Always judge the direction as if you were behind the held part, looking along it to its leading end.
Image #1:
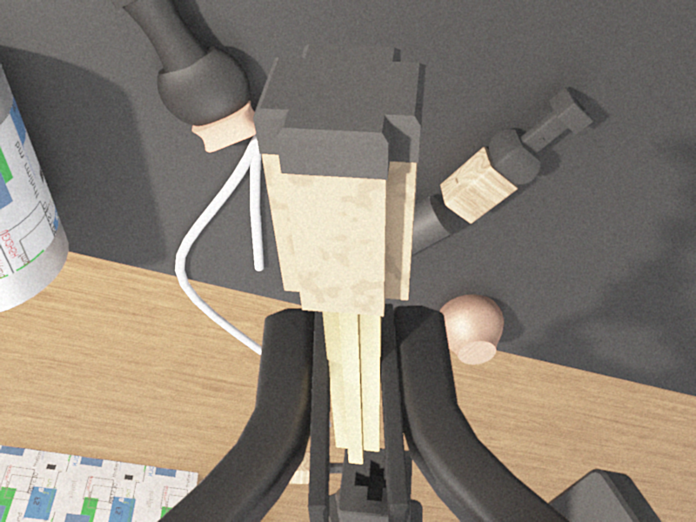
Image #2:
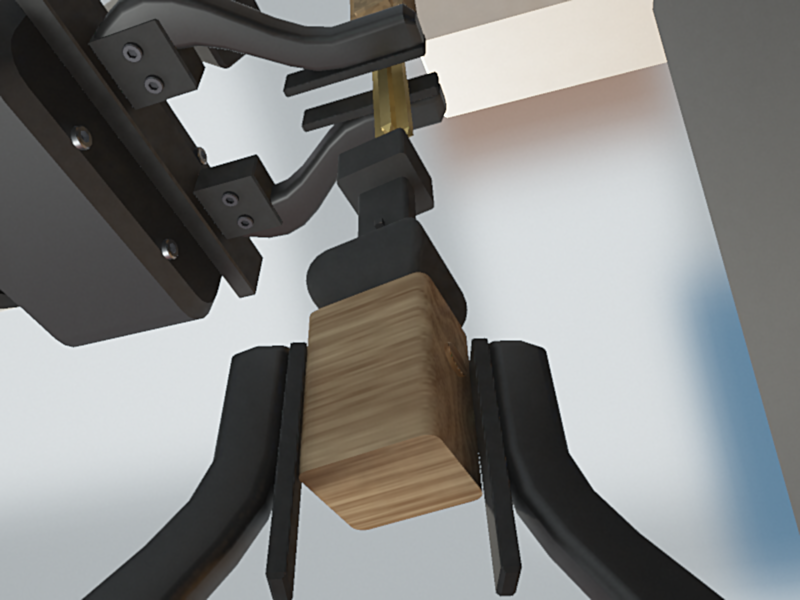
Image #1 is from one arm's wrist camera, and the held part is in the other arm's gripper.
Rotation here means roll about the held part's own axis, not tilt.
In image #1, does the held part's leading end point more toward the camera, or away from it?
Toward

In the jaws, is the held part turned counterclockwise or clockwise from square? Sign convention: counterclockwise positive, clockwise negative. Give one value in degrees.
+26
